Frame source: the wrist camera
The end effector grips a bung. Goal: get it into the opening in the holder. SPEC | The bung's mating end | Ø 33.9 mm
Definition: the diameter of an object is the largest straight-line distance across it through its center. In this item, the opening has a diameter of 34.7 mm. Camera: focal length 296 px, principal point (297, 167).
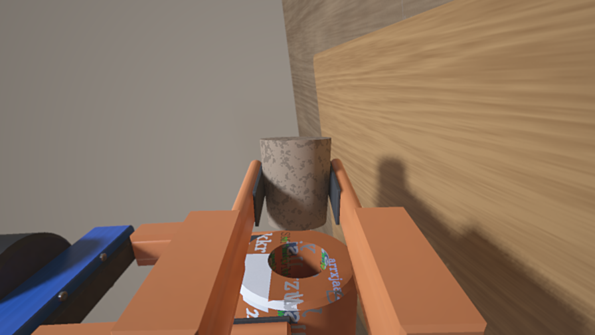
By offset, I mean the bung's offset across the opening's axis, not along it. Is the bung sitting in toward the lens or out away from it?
in
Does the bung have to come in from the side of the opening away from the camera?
No
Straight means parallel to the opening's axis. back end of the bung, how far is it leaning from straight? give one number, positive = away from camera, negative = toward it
+9°
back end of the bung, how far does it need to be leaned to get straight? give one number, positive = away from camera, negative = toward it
-9°
